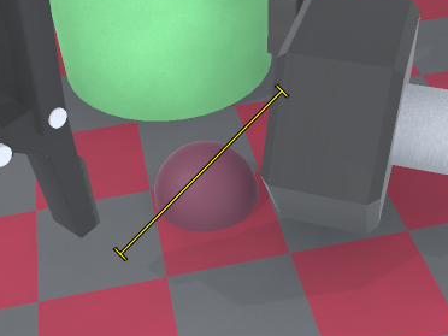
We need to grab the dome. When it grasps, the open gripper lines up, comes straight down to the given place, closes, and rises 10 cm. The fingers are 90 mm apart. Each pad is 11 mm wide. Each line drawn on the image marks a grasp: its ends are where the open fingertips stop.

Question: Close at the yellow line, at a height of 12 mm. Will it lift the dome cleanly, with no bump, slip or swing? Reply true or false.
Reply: false
